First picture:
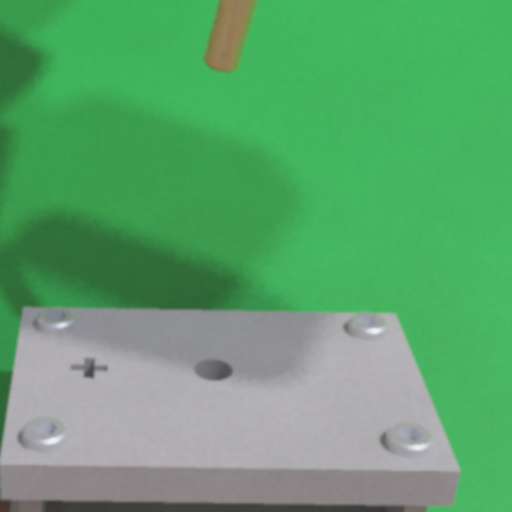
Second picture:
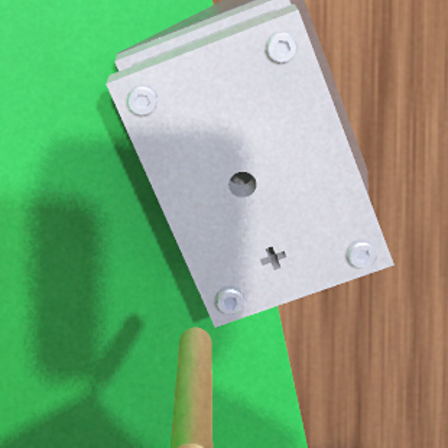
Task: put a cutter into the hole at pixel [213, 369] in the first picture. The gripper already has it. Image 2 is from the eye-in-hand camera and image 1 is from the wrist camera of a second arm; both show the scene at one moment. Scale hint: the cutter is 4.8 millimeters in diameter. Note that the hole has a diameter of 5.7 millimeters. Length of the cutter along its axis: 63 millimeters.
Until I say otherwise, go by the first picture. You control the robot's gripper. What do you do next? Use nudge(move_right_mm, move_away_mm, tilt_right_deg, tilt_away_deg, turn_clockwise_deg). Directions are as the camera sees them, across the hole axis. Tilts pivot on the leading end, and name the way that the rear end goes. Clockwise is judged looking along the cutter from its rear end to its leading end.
nudge(2.1, -10.8, -12, 2, 0)
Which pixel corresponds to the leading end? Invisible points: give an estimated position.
(219, 66)
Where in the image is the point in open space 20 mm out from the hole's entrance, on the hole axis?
(222, 245)
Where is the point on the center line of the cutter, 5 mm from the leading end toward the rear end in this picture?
(229, 30)
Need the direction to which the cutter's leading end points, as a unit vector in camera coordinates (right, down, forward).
[-0.22, 0.80, 0.56]
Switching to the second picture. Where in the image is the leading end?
(195, 342)
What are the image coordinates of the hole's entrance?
(242, 184)
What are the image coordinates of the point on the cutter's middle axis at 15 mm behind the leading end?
(193, 399)
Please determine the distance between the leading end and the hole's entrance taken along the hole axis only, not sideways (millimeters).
41.0 mm
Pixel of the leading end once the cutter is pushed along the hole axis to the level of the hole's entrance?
(194, 207)
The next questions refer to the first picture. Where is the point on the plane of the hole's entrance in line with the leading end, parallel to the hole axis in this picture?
(201, 330)
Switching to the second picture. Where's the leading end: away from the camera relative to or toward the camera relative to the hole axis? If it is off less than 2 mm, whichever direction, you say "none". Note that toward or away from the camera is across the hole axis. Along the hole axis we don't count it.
away
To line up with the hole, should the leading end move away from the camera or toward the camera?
toward
